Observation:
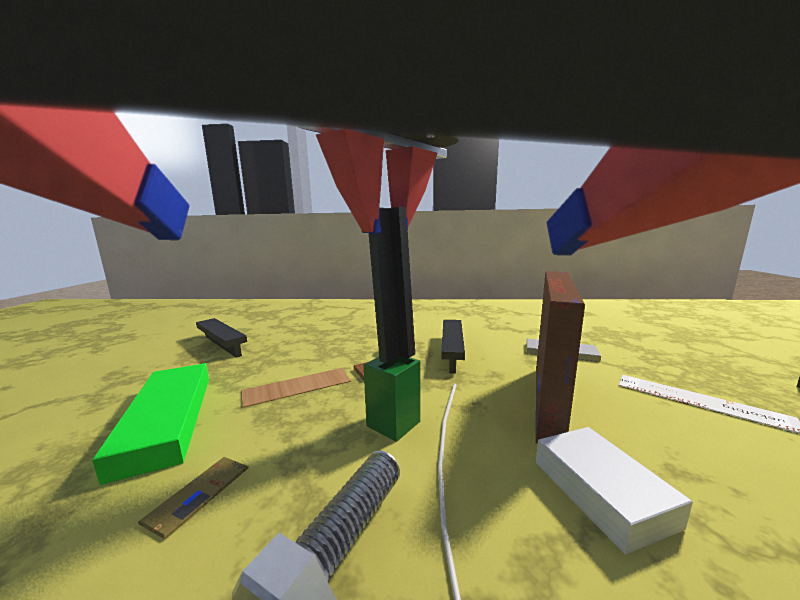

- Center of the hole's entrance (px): (392, 362)
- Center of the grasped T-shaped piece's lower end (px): (393, 356)
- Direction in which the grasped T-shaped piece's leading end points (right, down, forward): [0.07, 0.98, 0.19]
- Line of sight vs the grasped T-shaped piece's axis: 69 degrees
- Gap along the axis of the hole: 3.2 mm
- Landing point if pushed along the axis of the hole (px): (393, 361)
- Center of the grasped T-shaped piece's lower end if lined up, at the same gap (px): (392, 357)
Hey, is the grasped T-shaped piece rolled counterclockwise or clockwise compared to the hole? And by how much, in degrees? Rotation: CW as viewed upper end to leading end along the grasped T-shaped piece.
Counterclockwise, 1 degree
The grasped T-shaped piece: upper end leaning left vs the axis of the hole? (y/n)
Yes
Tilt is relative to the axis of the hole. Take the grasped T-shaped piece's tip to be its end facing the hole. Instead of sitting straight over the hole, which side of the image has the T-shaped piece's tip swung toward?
Right
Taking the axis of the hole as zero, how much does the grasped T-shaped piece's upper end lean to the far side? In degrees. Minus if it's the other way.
+4
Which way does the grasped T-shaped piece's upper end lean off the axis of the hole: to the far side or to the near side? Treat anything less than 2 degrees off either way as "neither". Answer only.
Far side
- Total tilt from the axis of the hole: 5 degrees
